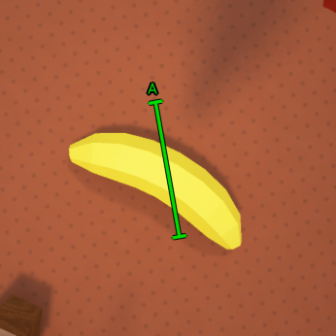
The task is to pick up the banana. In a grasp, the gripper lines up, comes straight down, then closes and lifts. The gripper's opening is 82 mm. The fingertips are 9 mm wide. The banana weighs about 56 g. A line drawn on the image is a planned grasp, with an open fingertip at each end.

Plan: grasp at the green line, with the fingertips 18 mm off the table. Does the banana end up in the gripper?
No.
